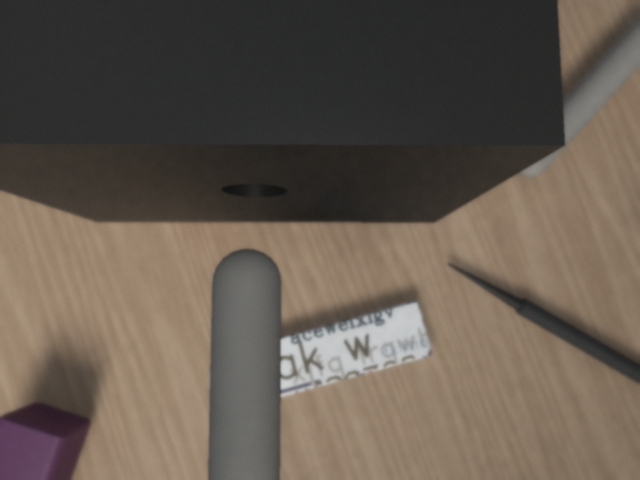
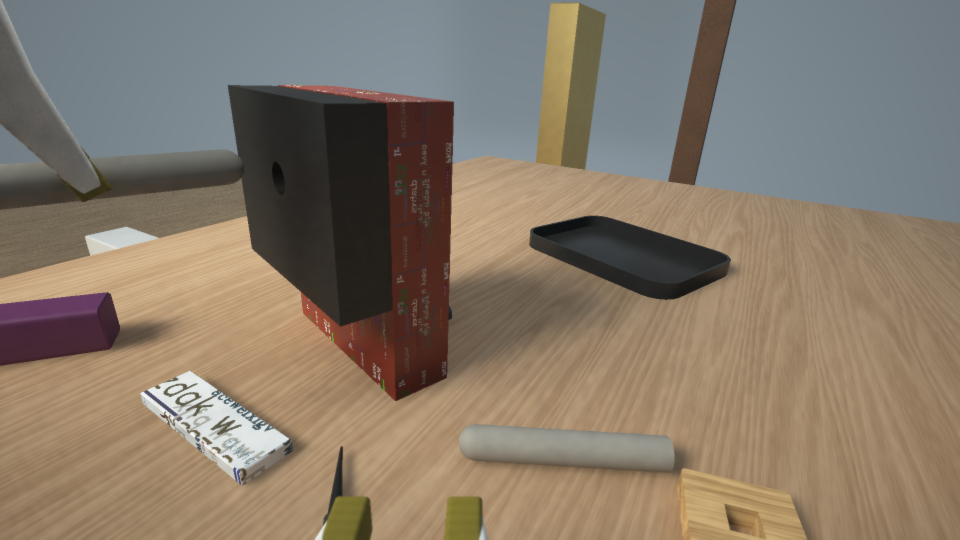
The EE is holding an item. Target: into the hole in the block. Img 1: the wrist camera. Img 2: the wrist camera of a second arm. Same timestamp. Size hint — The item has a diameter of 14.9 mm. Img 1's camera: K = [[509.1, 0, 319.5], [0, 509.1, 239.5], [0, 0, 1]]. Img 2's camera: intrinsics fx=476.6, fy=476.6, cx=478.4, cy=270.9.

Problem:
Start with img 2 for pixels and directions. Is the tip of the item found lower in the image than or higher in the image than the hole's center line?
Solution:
Higher

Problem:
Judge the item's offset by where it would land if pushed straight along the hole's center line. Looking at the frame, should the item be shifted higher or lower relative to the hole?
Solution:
Lower

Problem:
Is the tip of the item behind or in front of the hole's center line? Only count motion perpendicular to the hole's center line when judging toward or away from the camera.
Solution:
In front

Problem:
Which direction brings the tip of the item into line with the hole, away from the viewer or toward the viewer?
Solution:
Away
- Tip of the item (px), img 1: x=247, y=249
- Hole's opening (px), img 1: x=254, y=190
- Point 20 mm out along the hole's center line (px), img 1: x=253, y=276
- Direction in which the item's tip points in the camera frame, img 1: [0.00, -1.00, 0.10]
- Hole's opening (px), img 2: x=278, y=178
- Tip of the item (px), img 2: x=242, y=165
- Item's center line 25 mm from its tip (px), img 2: x=177, y=171
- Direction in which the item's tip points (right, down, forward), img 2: [0.75, -0.23, 0.61]
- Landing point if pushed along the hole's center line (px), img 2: x=276, y=162
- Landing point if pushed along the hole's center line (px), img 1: x=248, y=184
